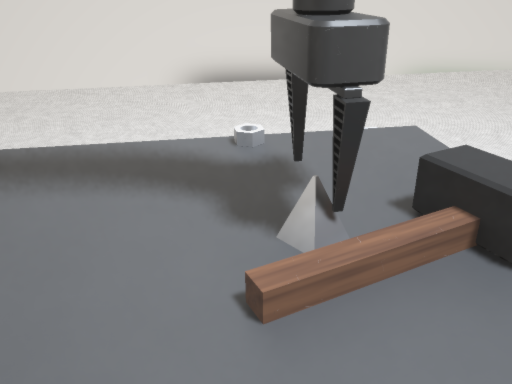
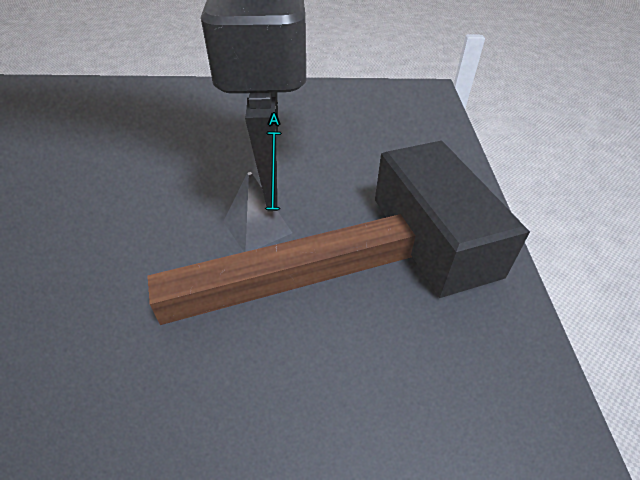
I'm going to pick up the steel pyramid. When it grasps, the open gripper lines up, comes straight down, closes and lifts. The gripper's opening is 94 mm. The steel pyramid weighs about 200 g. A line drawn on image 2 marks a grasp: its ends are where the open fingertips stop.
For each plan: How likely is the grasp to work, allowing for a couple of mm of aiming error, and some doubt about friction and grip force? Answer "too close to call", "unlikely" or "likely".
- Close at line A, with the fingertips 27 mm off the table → unlikely
